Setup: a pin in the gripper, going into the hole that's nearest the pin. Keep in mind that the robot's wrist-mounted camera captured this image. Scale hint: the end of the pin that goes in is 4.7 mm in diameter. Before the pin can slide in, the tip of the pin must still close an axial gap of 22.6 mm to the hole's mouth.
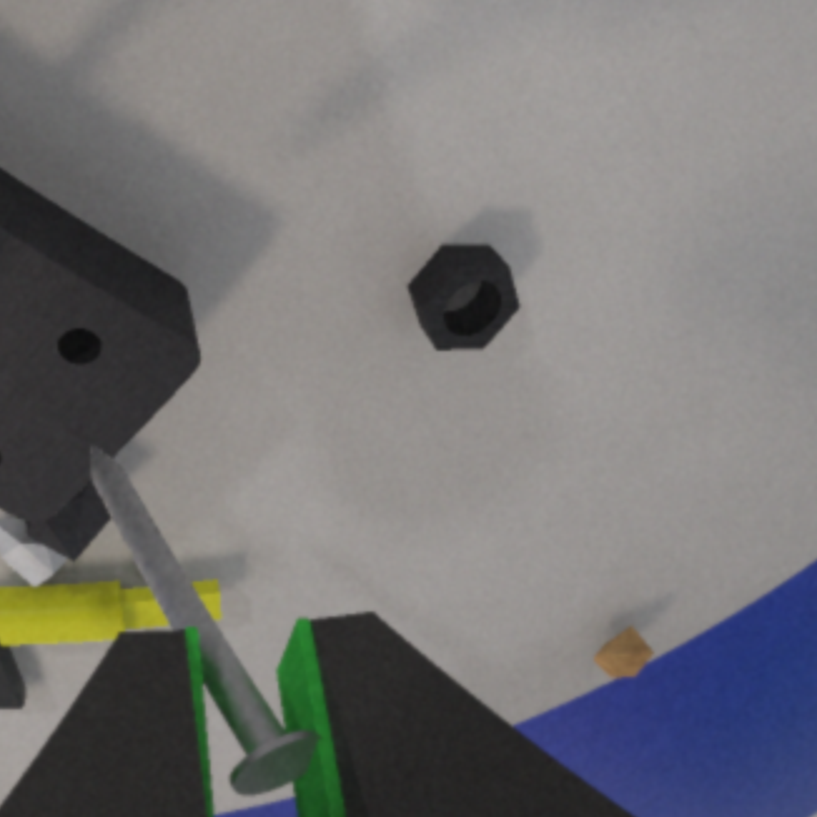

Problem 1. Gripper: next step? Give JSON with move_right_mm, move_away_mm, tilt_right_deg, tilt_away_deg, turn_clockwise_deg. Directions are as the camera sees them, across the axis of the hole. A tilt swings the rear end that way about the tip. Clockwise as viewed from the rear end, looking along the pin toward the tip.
{"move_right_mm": -2.3, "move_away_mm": -3.7, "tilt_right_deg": -18, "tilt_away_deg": 2, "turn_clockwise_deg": 0}
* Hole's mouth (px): (79, 346)
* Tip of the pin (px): (92, 446)
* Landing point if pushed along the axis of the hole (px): (93, 364)
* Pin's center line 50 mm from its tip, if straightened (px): (92, 727)
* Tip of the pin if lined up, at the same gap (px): (77, 428)
